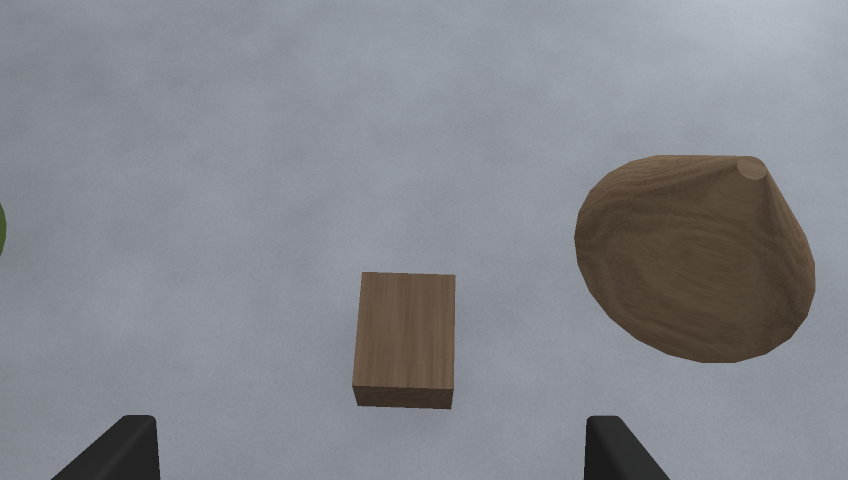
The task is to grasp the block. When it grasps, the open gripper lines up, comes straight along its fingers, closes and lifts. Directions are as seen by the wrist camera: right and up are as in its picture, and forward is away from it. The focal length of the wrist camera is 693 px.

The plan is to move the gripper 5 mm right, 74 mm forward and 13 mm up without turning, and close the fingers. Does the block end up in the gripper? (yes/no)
yes

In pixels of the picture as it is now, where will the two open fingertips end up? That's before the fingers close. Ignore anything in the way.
(267, 341) and (544, 342)

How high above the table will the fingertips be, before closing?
11 mm

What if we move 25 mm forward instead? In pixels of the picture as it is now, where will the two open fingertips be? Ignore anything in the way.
(199, 429) and (560, 429)

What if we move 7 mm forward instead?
(172, 451) and (576, 452)

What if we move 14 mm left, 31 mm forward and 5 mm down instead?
(150, 443) and (497, 443)

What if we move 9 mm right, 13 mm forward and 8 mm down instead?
(220, 479) and (609, 479)
